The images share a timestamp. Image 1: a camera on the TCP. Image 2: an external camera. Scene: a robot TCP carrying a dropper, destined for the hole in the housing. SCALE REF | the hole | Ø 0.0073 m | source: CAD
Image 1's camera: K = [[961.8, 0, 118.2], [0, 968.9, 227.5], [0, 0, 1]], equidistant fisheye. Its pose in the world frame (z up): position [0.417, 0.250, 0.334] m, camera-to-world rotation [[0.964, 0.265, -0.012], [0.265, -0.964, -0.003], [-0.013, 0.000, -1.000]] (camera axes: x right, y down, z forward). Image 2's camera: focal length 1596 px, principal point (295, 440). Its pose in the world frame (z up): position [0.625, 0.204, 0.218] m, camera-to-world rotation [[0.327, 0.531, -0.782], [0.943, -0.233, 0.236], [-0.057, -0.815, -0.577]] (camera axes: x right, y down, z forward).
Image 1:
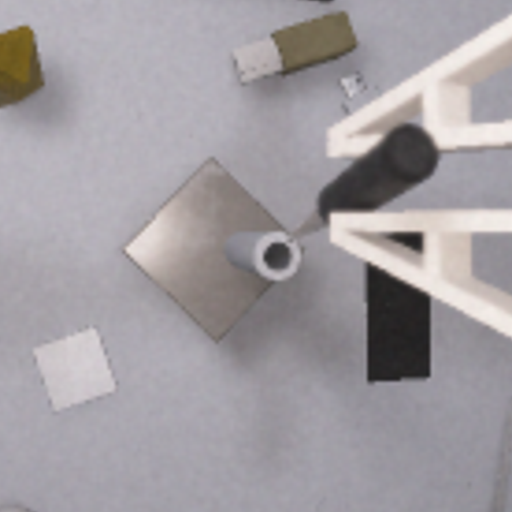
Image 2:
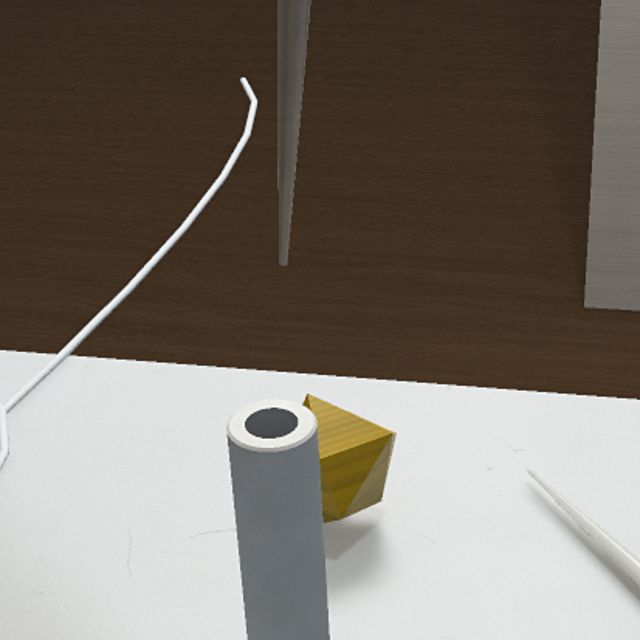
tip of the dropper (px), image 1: (288, 240)
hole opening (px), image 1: (277, 256)
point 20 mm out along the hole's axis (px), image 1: (291, 259)
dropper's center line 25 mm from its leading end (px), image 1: (308, 227)
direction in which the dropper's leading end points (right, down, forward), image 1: [0.02, 0.12, 0.99]
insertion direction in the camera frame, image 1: [0.01, 0.00, 1.00]
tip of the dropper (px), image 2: (283, 264)
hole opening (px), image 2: (271, 423)
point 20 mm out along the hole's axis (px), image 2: (261, 293)
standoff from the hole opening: 22.4 mm
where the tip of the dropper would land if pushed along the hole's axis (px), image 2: (293, 408)
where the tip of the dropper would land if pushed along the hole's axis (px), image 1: (274, 239)

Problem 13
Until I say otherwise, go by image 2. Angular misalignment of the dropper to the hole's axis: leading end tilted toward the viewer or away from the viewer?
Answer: toward

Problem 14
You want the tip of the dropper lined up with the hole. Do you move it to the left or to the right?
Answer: left

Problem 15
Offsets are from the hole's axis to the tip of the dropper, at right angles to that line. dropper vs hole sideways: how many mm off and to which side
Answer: 3.0 mm, right

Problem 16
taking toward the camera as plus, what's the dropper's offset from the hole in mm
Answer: -3.0 mm

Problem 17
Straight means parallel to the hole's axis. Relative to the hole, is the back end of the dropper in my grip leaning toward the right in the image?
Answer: Yes
